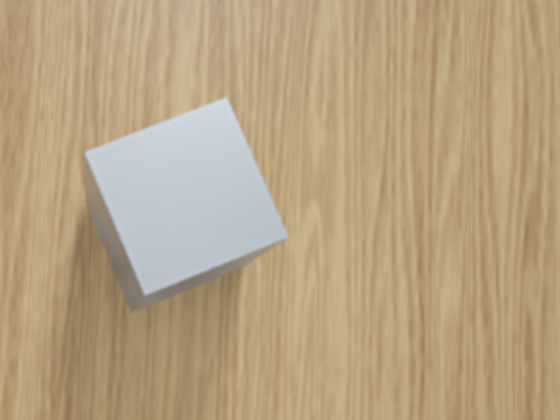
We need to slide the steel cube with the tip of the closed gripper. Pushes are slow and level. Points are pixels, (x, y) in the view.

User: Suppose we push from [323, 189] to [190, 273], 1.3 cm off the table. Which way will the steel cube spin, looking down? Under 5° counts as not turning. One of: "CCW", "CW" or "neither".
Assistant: CW
